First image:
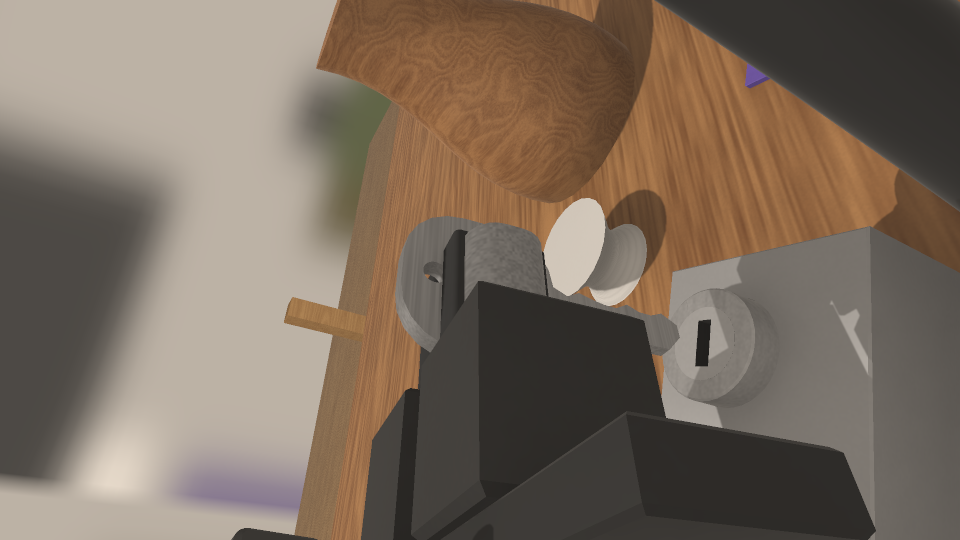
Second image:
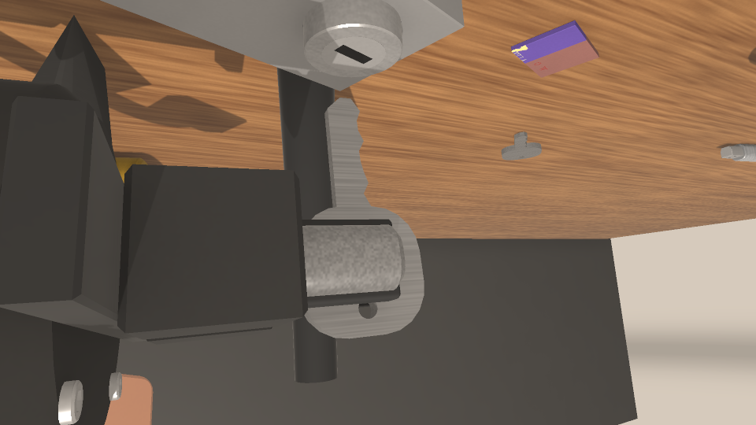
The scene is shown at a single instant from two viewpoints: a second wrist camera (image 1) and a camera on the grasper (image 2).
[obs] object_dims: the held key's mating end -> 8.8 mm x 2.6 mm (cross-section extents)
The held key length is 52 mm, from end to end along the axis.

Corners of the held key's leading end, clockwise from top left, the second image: x=339, y=97, x=350, y=98, x=347, y=104, x=336, y=103
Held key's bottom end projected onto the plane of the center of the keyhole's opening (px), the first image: x=715, y=348
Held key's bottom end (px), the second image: x=343, y=101
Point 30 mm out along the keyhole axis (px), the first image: x=580, y=303
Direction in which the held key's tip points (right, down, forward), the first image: [0.93, 0.23, 0.30]
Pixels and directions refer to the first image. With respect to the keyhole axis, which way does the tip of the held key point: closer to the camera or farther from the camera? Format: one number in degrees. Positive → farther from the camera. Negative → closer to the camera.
-5
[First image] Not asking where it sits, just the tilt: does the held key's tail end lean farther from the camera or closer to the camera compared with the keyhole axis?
Farther
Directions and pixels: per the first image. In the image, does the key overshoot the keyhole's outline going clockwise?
No.
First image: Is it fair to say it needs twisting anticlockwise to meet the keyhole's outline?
No
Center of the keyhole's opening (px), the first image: x=703, y=343
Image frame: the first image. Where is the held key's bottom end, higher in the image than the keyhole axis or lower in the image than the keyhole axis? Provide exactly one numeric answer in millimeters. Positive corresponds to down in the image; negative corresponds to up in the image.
0
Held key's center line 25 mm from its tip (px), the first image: x=554, y=306
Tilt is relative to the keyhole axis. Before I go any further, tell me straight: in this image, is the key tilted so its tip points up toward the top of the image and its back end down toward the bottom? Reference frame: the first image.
Yes
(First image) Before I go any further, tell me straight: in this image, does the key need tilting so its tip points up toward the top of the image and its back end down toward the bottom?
No
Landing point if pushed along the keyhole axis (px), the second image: x=341, y=57
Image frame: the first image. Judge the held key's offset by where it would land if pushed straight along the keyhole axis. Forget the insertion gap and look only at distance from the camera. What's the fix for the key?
Move it away from the camera.
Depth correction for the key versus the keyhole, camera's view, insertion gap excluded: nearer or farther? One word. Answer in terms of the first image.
farther
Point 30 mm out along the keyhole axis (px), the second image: x=360, y=180
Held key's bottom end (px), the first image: x=673, y=334
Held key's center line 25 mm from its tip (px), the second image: x=354, y=204
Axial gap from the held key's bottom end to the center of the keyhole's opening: 11 mm
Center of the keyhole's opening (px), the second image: x=353, y=54
